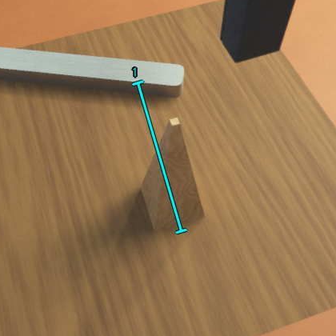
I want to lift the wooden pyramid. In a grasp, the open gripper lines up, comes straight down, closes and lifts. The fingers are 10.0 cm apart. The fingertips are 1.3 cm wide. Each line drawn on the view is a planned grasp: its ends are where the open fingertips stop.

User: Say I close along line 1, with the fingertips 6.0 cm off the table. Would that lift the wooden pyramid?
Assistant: Yes
